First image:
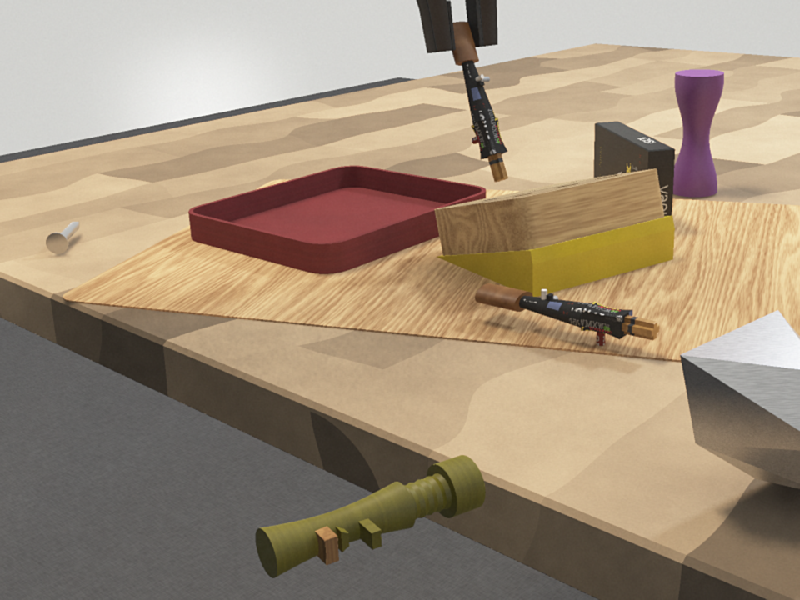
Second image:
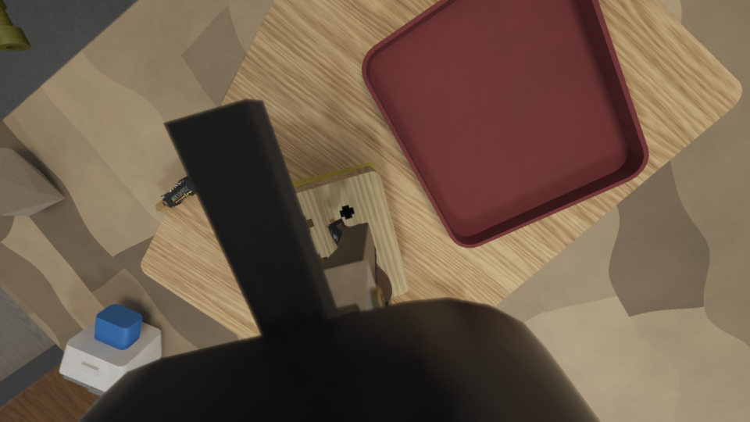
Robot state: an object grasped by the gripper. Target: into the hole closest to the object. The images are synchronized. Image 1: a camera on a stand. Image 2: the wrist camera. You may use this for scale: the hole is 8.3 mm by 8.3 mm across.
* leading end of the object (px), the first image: [501, 179]
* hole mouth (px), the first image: [490, 199]
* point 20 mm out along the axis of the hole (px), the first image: [483, 161]
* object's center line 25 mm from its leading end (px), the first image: [487, 133]
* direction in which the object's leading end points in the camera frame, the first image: [0.27, 0.96, -0.05]
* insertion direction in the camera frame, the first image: [0.19, 0.98, 0.11]
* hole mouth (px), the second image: [347, 212]
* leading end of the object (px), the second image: [333, 224]
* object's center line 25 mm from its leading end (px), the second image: [342, 236]
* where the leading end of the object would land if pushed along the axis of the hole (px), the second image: [333, 219]
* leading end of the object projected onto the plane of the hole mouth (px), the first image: [504, 197]

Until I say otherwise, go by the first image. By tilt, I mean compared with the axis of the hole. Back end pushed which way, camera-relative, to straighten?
Toward the camera.

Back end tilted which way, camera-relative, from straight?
Away from the camera.

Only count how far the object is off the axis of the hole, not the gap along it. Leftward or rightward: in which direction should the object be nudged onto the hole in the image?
Leftward

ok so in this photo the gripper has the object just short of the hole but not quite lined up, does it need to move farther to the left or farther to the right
farther to the left

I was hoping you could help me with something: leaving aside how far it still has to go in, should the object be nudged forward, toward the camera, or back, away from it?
back

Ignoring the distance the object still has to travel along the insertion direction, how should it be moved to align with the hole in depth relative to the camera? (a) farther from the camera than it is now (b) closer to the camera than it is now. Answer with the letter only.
a

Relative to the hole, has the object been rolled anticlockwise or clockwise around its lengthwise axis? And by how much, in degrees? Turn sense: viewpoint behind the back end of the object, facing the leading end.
9° anticlockwise

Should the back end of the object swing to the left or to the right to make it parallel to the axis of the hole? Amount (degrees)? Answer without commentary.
6° right

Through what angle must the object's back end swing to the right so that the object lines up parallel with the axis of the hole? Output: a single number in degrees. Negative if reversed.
+6

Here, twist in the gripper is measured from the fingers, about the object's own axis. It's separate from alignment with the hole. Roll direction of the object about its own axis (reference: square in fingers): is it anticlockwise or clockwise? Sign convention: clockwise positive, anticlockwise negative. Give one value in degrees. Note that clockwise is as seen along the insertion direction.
-9

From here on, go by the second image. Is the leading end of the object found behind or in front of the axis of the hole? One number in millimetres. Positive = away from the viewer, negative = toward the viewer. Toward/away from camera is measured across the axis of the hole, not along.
+3.7

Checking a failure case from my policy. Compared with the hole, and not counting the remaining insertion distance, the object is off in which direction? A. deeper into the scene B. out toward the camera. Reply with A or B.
A

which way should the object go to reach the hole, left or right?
right
